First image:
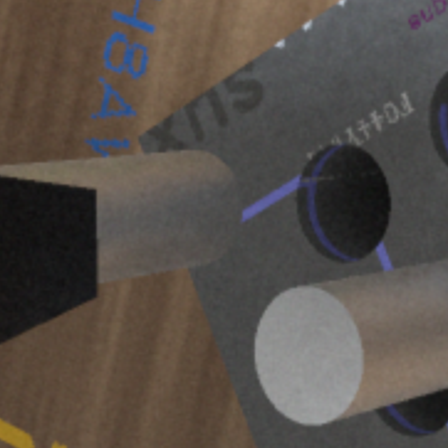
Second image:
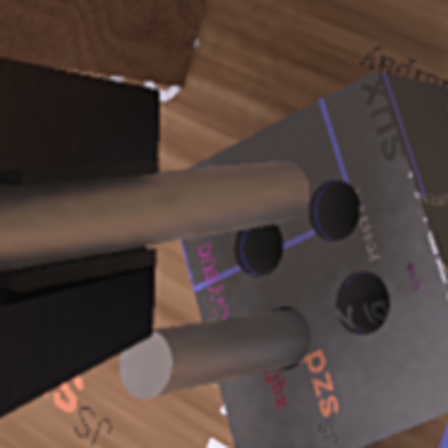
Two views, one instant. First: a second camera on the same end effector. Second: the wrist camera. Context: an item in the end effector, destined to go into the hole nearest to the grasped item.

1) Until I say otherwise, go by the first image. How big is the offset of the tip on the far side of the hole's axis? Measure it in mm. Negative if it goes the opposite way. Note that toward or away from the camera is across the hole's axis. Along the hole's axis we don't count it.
2.3
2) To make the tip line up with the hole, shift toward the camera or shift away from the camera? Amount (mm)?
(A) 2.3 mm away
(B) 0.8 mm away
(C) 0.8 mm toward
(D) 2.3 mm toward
D
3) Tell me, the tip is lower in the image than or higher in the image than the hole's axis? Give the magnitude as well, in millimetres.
higher, 0.9 mm
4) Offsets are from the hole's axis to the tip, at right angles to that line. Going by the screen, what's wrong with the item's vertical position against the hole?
It's high
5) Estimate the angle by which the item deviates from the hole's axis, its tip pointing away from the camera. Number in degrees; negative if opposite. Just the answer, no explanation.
6
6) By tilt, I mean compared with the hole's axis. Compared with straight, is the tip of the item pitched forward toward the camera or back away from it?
The tip is pitched back away from the camera.
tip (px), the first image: [194, 207]
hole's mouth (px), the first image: [342, 203]
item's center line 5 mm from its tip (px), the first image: [140, 214]
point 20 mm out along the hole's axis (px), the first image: [117, 232]
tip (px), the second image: [284, 191]
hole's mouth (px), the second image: [334, 210]
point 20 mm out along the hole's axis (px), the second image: [228, 210]
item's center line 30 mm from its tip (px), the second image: [71, 218]
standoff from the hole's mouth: 11.5 mm
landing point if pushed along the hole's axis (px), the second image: [340, 193]
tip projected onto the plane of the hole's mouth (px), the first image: [316, 193]
